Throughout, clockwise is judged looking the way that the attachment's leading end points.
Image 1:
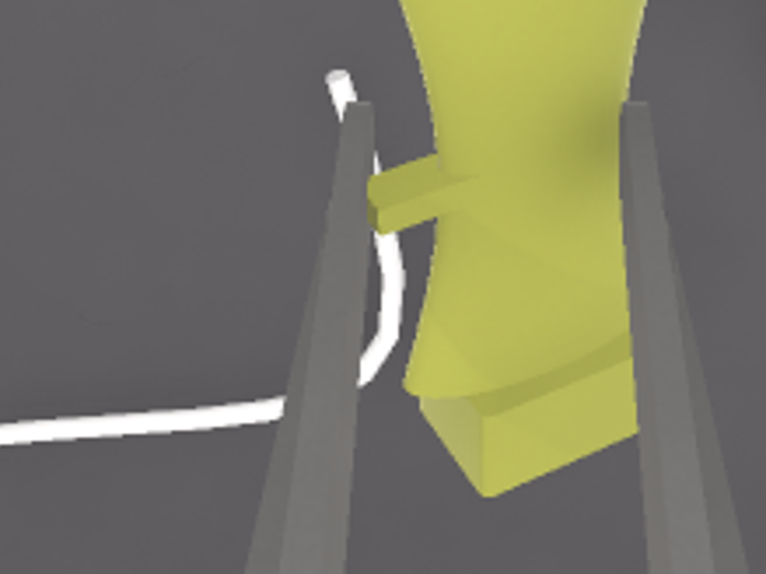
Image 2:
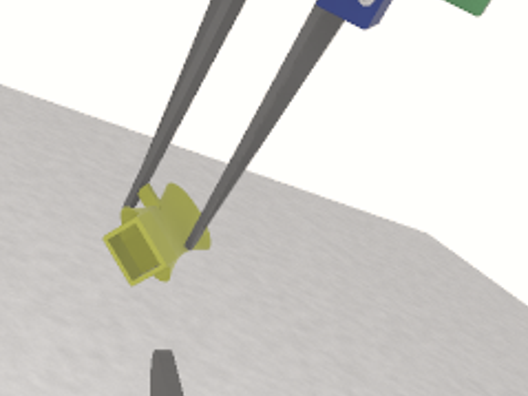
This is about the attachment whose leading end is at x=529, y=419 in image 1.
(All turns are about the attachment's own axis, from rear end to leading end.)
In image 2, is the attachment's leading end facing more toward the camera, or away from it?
Toward

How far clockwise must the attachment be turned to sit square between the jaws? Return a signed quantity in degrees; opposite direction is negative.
29.4
